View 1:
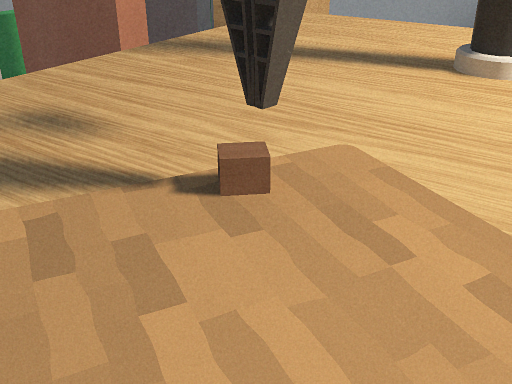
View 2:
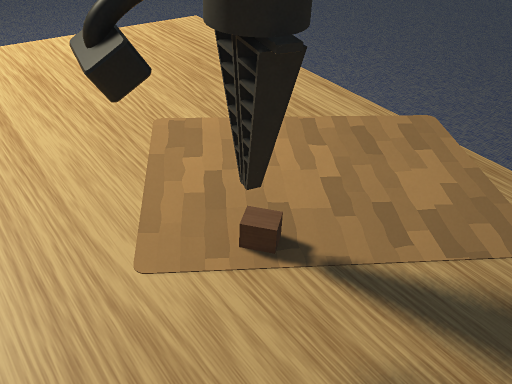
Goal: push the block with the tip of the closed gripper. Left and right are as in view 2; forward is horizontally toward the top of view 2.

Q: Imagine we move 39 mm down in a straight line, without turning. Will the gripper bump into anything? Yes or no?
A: Yes
